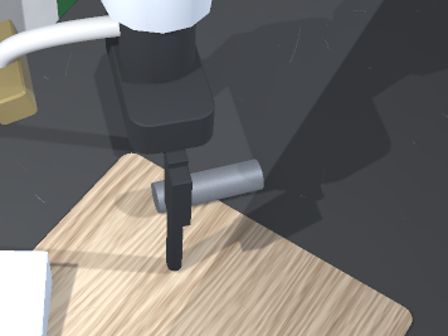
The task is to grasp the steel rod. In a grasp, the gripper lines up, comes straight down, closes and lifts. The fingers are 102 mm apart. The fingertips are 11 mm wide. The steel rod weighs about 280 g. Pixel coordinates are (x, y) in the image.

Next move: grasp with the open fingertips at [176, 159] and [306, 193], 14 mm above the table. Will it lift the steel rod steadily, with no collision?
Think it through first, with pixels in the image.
Way in: clear.
The fingers overlap it by 10 mm from their tips.
They meet a corner or a slope.
That's too steep for friction to hold.
Answer: No.
